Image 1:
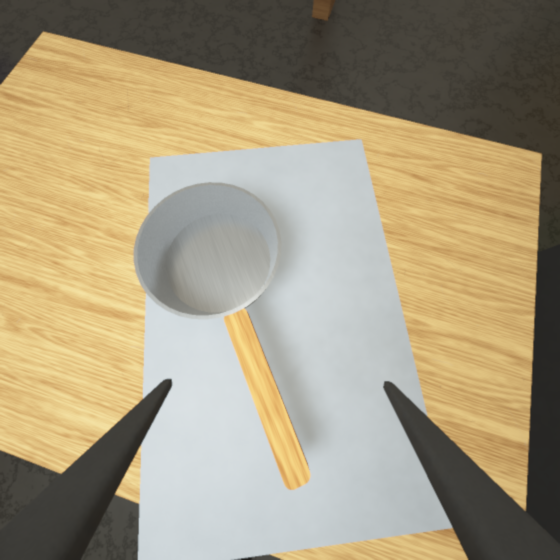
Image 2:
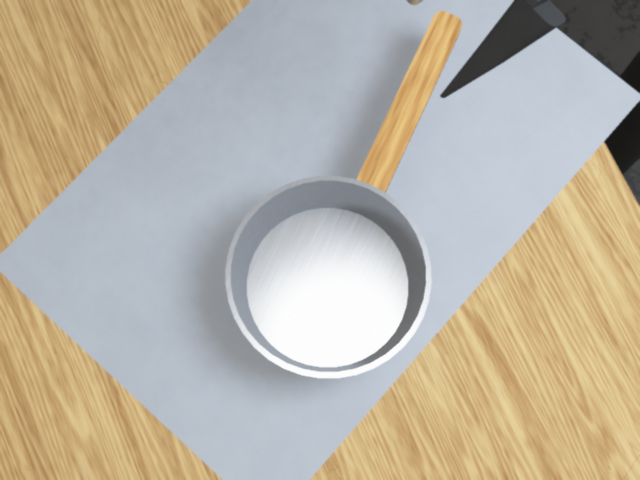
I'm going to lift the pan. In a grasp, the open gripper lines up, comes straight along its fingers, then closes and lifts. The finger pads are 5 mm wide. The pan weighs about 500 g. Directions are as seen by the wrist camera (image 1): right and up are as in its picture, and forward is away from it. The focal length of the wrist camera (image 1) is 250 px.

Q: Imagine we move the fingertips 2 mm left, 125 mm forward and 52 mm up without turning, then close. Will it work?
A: No.

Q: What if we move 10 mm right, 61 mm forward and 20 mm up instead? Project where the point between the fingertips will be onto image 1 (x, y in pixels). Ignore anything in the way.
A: (293, 316)

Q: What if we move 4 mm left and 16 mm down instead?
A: (268, 420)

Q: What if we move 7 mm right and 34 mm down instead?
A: (293, 461)

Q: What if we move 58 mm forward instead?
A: (278, 347)

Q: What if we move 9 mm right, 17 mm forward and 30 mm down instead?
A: (295, 429)

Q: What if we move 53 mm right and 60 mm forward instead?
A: (356, 346)

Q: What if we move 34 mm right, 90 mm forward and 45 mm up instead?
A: (321, 279)

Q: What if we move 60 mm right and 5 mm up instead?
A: (414, 371)
